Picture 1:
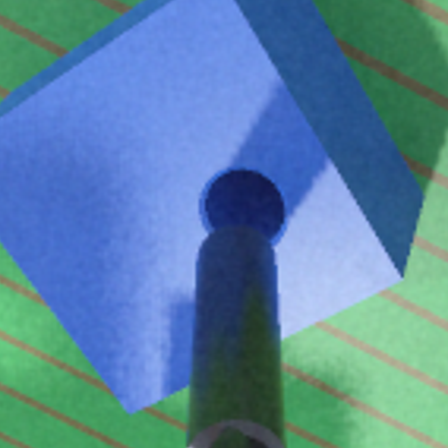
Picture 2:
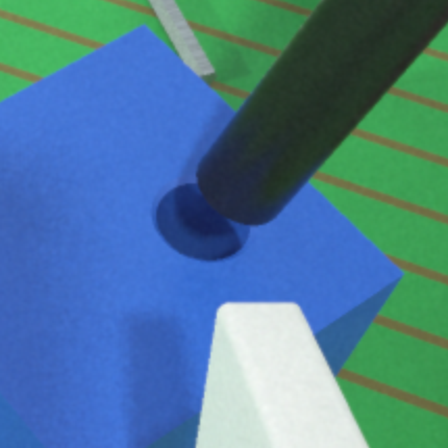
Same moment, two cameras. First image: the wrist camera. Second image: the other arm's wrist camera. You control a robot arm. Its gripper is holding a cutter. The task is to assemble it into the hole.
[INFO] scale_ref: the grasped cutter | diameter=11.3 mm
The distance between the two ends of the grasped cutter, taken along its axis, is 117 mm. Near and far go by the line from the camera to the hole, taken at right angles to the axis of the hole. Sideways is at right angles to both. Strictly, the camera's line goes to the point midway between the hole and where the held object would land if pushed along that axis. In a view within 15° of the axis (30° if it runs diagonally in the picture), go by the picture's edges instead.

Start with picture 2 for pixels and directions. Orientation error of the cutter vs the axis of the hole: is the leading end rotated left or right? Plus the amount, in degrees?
left, 11.3°

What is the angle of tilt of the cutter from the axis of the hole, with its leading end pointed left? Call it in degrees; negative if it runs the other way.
+11.3

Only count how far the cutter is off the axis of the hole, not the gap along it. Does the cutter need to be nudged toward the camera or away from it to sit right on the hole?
Away from it

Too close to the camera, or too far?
Too close.

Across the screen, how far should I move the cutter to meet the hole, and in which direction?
2.3 mm to the left
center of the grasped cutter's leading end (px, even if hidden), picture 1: (236, 259)
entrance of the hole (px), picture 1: (243, 211)
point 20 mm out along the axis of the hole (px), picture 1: (212, 270)
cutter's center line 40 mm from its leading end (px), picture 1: (236, 408)
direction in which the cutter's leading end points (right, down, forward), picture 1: [0.00, -0.62, 0.79]
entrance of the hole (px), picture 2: (204, 217)
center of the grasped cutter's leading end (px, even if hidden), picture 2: (235, 191)
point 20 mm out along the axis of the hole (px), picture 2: (244, 119)
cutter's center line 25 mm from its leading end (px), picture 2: (344, 58)
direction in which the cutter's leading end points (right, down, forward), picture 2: [-0.24, 0.52, 0.82]
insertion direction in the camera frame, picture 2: [-0.02, 0.54, 0.84]
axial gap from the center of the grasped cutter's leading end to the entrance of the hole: 9.8 mm
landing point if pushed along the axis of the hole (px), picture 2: (216, 236)
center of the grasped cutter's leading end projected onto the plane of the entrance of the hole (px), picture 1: (250, 230)
